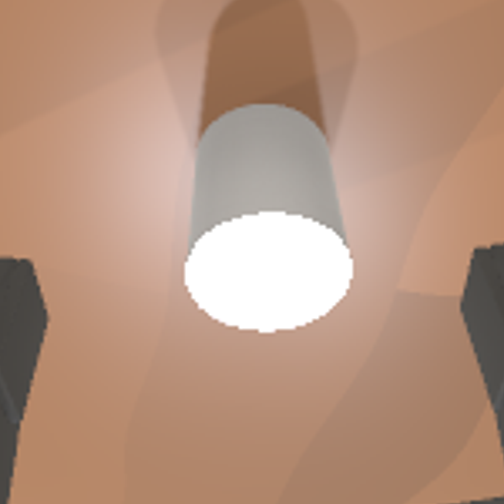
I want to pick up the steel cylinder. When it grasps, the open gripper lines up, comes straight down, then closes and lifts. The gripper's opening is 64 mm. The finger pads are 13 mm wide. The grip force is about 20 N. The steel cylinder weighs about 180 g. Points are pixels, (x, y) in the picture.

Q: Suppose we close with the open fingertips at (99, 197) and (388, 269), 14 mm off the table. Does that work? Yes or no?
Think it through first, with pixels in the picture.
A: Way in: clear.
The fingers overlap it by 21 mm from their tips.
Width at the pads: 27 mm
Once gripped, the pads press on it about 15° from head-on.
Weight: about 180 g
Center of mass: (265, 213), 10 mm horizontally from the middle of where it's gripped
The pads can hold that.
Answer: Yes
